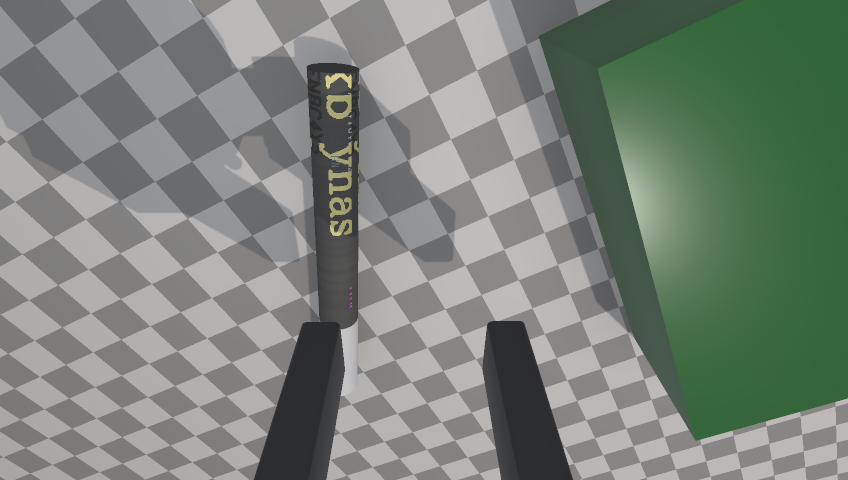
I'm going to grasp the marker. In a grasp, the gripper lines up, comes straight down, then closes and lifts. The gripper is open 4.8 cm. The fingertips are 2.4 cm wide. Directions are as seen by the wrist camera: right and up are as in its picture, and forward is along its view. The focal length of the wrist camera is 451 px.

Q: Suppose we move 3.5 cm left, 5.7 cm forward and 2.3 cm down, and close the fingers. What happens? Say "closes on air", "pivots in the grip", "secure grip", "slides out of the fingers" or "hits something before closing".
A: secure grip
